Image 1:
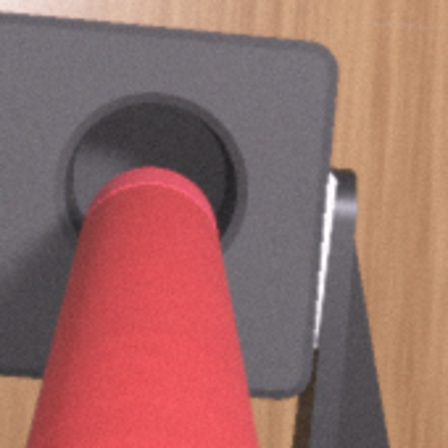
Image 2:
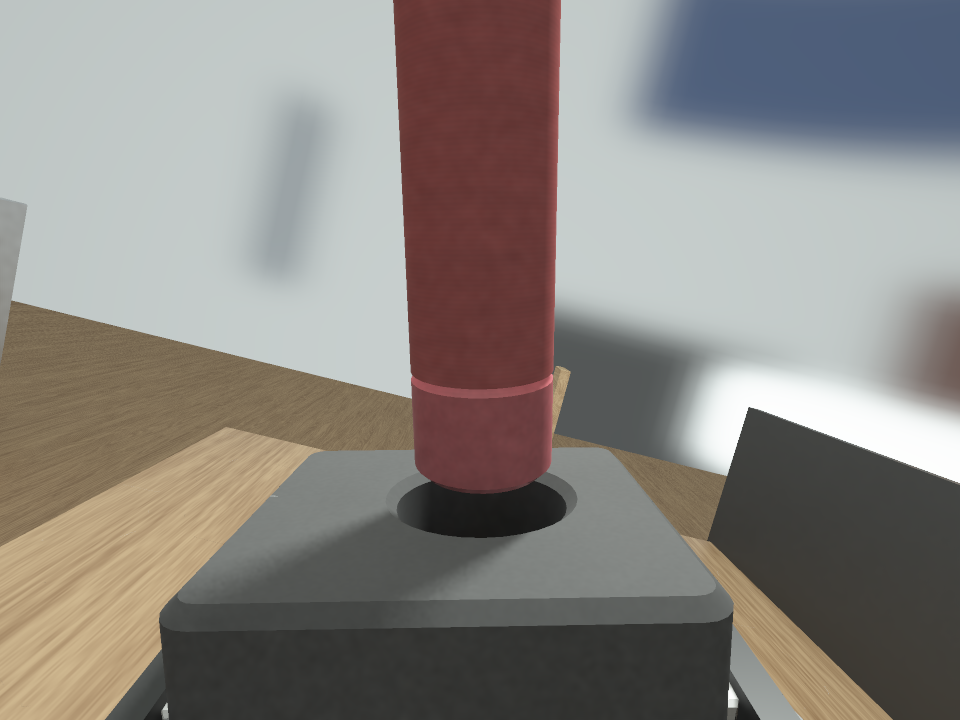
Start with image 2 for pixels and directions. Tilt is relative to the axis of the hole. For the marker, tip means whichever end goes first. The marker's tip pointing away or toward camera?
away
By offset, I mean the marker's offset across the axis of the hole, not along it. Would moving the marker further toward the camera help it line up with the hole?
No
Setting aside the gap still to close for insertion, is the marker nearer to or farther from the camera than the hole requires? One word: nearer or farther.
nearer
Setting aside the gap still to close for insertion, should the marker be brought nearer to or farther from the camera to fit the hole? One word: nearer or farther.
farther
